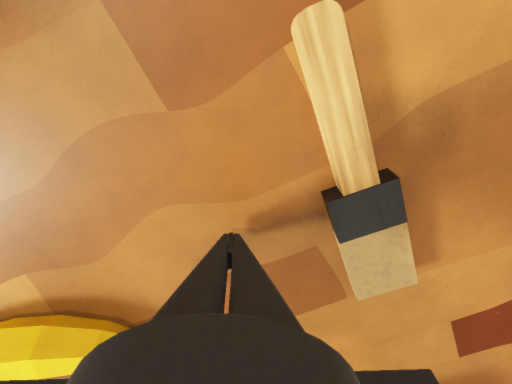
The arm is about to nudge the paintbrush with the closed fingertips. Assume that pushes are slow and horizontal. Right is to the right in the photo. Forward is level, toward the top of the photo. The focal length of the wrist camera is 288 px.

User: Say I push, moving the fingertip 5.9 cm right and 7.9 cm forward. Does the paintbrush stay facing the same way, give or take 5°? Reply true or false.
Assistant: false
